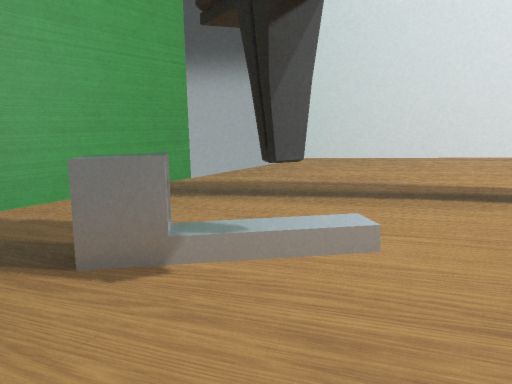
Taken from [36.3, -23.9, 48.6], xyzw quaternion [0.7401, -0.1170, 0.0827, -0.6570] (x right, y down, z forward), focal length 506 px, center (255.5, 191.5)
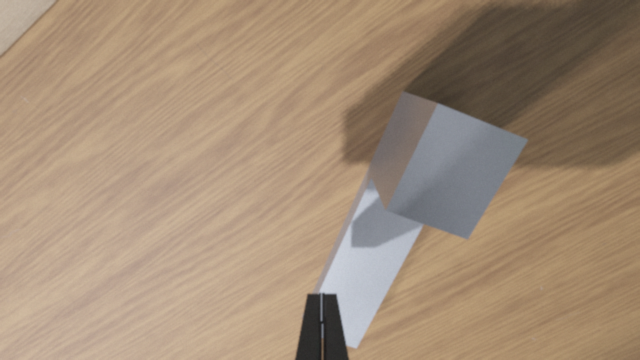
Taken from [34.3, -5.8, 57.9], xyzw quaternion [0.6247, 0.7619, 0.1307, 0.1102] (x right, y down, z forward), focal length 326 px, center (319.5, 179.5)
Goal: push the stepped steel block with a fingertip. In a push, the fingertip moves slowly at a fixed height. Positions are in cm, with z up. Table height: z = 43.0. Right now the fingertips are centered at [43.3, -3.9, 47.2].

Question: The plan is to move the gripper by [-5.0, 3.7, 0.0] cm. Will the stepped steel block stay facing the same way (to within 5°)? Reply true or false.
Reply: true
